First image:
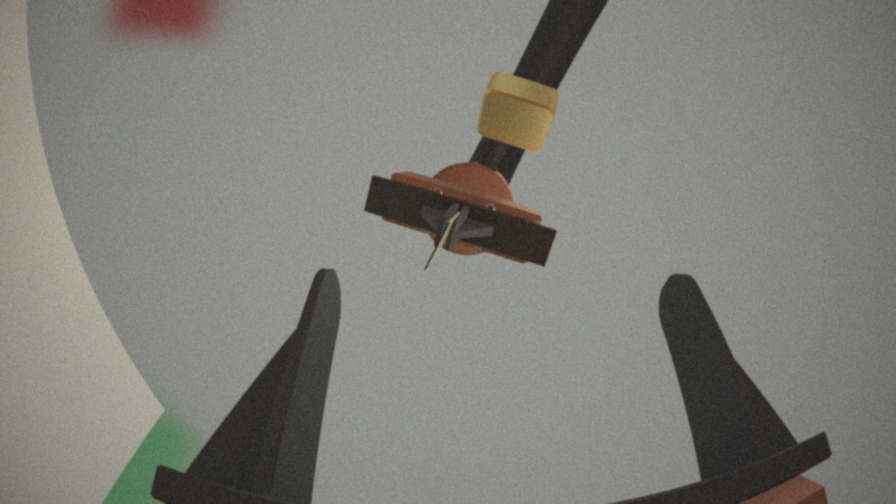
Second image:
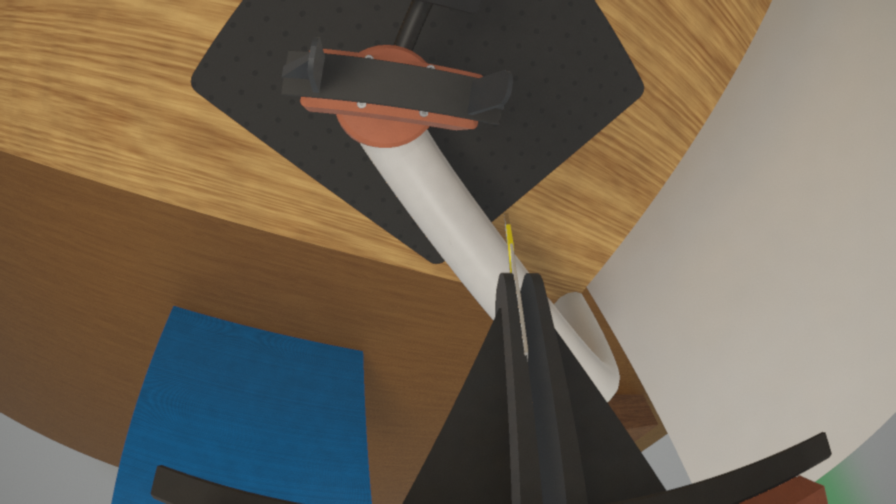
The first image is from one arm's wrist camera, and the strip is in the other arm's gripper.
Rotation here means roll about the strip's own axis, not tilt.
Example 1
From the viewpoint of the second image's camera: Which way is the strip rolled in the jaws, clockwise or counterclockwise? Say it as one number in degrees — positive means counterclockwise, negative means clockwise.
12
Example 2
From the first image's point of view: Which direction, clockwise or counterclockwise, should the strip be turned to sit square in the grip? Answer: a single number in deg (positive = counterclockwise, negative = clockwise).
12
